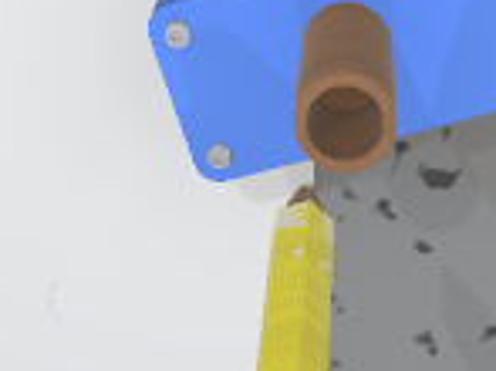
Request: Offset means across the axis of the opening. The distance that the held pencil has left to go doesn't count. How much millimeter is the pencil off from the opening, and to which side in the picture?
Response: 5.6 mm to the left

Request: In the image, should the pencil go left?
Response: No

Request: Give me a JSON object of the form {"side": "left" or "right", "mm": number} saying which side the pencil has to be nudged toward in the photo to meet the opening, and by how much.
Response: {"side": "right", "mm": 5.6}
